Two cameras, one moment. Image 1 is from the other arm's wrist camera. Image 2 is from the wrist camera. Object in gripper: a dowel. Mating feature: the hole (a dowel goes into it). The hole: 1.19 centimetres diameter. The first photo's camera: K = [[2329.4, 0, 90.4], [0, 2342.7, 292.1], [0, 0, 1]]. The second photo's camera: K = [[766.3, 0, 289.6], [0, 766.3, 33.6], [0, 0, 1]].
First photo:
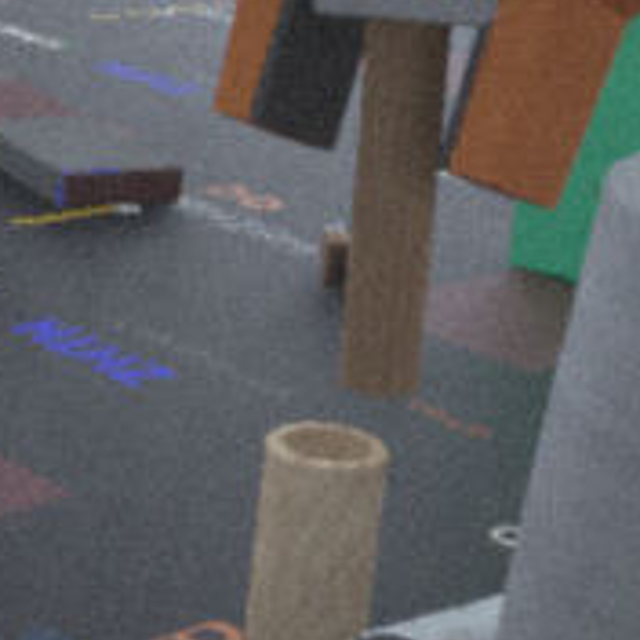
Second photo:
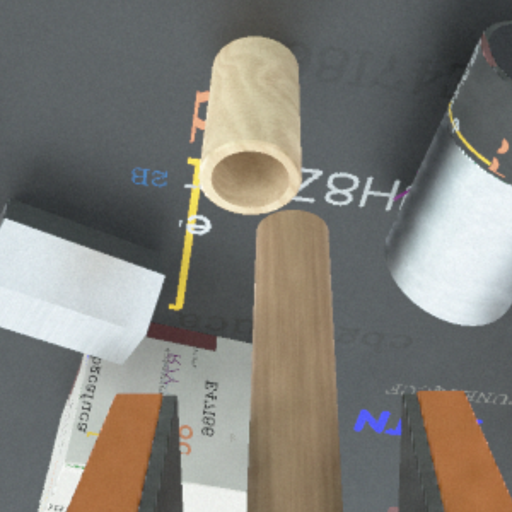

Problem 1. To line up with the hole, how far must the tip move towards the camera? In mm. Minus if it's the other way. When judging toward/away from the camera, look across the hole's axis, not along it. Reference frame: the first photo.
-3.2
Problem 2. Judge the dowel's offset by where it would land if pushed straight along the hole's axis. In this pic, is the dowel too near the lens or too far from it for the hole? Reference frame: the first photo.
Too near
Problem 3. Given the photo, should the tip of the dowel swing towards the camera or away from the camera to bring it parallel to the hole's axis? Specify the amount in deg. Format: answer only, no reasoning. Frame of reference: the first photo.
Towards, 3 deg
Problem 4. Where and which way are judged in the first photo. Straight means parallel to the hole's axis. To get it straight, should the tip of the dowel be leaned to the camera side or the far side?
Lean it 3° to the camera side.
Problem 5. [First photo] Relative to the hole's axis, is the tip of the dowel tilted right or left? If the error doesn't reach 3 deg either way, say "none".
none
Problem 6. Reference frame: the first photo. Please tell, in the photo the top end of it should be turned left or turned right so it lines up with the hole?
right
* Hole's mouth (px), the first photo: (327,444)
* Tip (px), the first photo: (379,381)
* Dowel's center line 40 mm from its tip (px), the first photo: (405,69)
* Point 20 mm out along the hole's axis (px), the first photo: (345,294)
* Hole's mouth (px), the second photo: (250,180)
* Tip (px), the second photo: (292,233)
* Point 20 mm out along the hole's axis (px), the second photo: (244,290)
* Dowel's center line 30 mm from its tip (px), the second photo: (294,458)
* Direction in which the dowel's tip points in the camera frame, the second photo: [0.00, -0.62, 0.79]
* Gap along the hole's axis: 10.4 mm
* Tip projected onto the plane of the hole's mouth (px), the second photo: (291,179)
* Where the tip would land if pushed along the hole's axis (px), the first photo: (369,458)
